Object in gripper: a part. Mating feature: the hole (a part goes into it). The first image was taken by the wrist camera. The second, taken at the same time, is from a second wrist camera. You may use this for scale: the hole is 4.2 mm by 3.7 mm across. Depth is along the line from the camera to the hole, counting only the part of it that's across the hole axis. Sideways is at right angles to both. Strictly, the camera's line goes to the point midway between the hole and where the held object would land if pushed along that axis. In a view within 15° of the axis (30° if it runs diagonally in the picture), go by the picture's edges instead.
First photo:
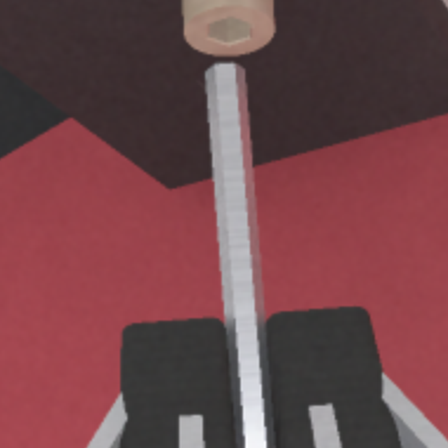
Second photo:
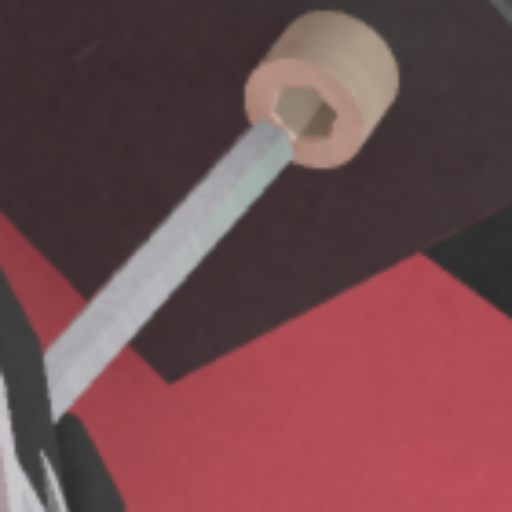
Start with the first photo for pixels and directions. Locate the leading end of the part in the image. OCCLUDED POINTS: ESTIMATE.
(224,68)

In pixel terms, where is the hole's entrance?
(229,31)

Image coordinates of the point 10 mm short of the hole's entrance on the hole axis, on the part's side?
(234,136)

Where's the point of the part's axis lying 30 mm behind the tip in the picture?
(252,413)

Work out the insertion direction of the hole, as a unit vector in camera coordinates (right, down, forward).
[-0.05, -0.96, 0.27]

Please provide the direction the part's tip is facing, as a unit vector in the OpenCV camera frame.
[-0.08, -0.99, 0.11]

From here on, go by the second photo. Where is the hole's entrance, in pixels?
(303,114)

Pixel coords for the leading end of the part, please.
(272,139)

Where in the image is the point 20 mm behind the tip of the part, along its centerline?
(72,359)

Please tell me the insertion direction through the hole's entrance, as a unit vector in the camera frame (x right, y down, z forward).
[0.51, -0.68, 0.53]

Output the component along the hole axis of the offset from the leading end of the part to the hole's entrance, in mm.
3 mm

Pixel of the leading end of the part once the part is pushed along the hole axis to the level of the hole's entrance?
(297,106)

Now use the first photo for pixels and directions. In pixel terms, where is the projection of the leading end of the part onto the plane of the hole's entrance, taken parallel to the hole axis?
(222,33)

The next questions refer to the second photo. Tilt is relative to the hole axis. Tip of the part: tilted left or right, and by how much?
Right by 5°

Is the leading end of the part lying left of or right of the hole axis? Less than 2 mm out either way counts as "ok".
ok

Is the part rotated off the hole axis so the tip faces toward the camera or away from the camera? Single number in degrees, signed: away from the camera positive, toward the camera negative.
-8

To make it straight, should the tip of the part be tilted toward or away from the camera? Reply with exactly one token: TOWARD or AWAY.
AWAY

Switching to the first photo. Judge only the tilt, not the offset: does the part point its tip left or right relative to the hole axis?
Left

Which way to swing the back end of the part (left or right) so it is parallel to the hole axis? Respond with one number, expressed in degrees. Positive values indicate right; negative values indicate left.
-2
